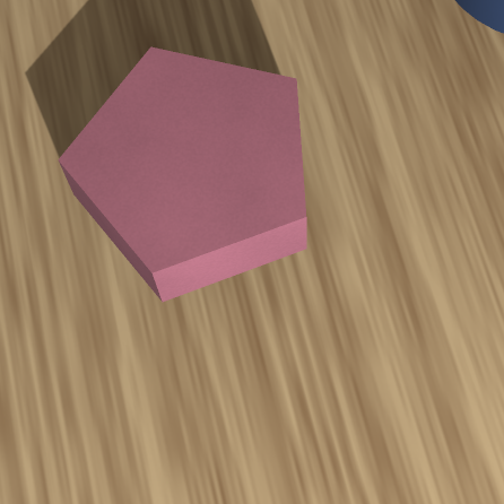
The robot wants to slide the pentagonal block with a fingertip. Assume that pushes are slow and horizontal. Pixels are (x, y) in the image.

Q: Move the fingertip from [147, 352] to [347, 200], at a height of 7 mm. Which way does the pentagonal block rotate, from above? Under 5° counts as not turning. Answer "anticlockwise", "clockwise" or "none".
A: anticlockwise
